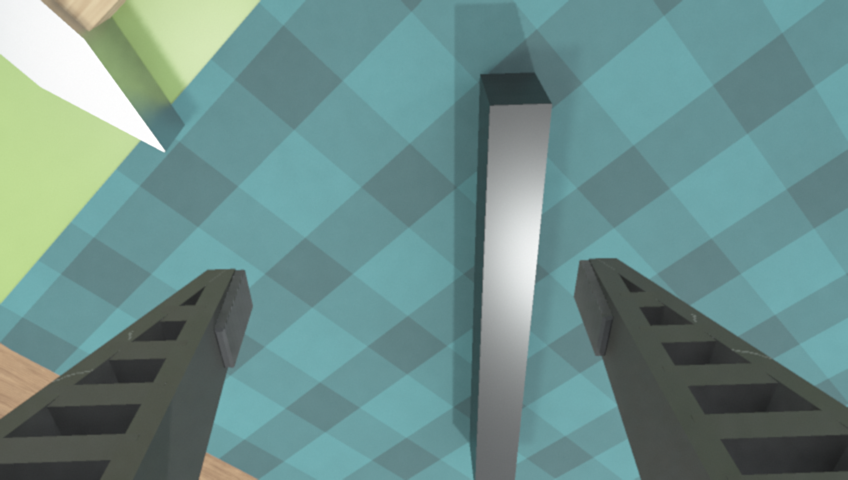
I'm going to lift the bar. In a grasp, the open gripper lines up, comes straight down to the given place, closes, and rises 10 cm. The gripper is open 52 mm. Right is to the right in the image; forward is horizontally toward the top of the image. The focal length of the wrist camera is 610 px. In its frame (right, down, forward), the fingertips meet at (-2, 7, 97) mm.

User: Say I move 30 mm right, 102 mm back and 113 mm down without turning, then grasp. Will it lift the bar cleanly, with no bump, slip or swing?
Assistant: Yes

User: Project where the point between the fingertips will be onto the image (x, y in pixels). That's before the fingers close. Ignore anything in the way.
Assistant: (484, 307)

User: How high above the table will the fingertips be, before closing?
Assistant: 9 mm
